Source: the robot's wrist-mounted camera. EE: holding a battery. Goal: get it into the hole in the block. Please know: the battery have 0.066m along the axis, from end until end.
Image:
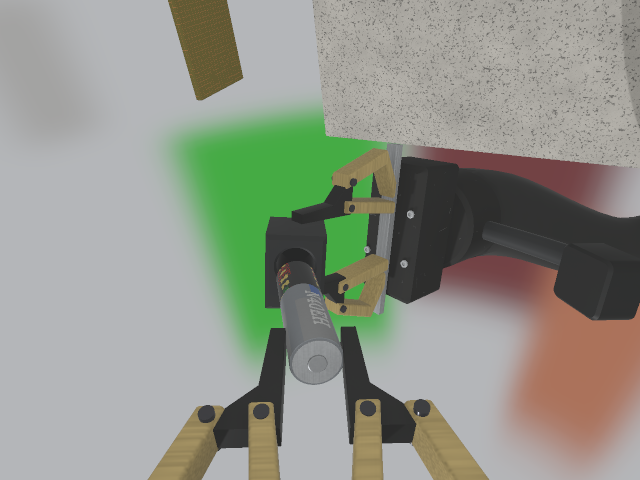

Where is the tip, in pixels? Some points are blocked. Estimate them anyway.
[295, 278]
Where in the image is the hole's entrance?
[295, 266]
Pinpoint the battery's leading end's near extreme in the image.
[296, 260]
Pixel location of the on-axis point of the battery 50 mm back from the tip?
[310, 336]
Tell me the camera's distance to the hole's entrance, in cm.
19.8 cm
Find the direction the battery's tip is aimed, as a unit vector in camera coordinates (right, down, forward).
[-0.16, -0.33, 0.93]
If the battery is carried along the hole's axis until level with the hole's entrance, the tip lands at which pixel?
[295, 272]
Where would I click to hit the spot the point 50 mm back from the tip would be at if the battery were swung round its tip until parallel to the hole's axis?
[293, 336]
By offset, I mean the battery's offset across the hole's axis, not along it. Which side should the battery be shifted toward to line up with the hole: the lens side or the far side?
the lens side
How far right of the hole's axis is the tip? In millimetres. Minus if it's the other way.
0
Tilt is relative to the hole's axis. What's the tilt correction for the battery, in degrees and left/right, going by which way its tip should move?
7° right
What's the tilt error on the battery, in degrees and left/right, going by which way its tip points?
7° left
